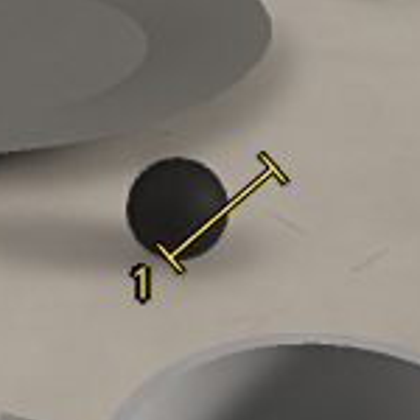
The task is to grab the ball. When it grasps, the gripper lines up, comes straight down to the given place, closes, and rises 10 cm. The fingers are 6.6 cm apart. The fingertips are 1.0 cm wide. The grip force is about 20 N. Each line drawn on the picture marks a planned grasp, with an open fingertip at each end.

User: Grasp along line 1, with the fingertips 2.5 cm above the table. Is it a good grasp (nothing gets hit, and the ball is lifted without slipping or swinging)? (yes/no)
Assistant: no
